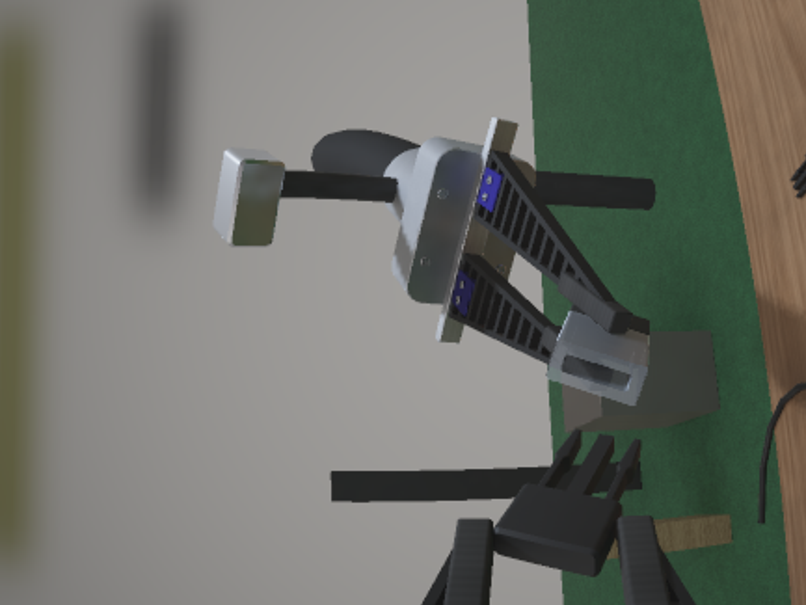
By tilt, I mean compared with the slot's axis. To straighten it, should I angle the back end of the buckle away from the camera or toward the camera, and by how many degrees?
Toward the camera, 6 degrees
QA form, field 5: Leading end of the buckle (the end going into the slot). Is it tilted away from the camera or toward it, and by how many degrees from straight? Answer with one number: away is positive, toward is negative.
-6°
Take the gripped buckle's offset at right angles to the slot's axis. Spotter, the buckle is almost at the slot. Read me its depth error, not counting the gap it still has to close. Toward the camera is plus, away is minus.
-7.9 mm
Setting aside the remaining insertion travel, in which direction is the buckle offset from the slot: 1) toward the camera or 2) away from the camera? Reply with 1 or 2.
2
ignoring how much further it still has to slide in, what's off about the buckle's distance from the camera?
it's too far
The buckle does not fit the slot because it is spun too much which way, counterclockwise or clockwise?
counterclockwise
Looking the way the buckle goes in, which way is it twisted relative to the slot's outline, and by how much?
Counterclockwise, 16°
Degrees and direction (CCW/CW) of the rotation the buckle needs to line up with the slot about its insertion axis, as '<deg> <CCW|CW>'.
16 CW
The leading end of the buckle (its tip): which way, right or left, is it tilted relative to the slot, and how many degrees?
Right, 11°
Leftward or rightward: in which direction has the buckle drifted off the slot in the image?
Rightward
